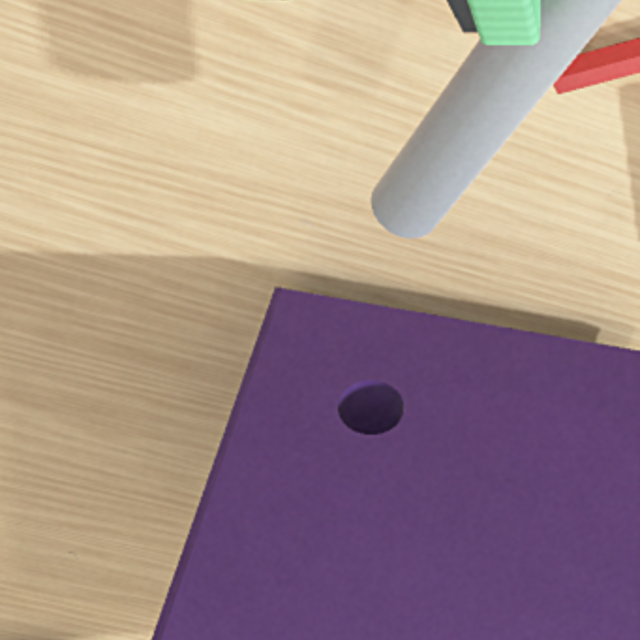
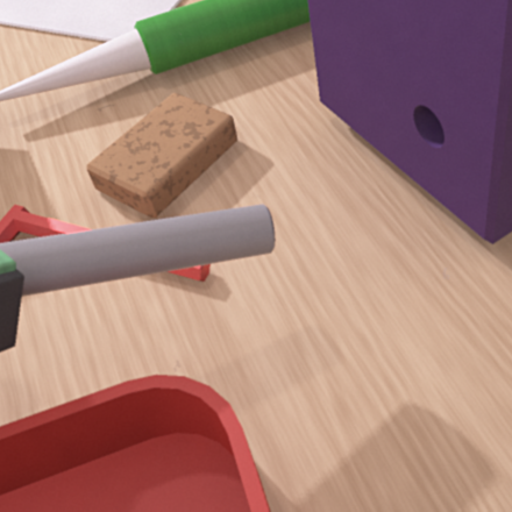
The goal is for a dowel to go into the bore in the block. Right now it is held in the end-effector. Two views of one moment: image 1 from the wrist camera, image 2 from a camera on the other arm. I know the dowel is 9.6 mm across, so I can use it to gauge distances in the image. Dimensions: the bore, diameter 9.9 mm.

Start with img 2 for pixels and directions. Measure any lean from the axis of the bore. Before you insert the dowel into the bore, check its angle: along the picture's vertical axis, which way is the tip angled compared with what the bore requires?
Down
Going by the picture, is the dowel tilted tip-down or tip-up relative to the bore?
tip-down
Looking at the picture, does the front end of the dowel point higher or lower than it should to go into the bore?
lower
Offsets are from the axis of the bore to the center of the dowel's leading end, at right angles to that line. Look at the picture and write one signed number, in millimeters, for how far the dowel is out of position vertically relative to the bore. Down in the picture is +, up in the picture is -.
+1.7 mm
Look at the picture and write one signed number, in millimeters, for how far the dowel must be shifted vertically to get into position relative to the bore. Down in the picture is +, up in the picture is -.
-1.7 mm
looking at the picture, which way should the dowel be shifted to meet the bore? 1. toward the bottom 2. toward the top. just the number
2
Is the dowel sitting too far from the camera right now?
Yes
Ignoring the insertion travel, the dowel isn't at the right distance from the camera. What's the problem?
It's too far from the camera.
